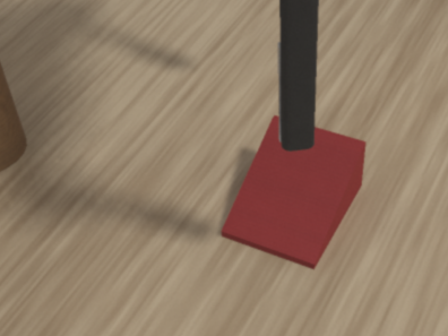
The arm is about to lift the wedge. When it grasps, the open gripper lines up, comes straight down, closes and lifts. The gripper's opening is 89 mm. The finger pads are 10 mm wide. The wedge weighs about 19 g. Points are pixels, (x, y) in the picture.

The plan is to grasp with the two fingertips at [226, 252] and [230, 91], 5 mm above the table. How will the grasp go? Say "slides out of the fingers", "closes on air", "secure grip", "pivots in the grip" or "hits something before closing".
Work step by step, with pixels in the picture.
Way in: clear.
The fingers overlap it by 5 mm from their tips.
They meet a corner or a slope.
That's too steep for friction to hold.
Answer: slides out of the fingers
